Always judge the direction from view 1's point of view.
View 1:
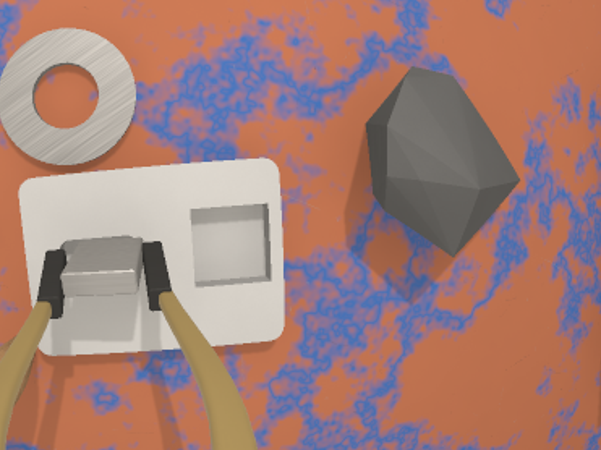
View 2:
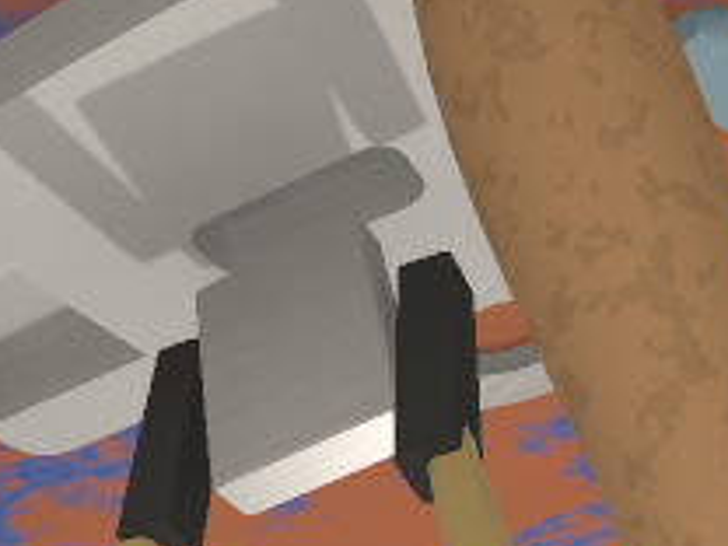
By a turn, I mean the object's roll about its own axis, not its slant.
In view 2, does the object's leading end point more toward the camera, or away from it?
Away
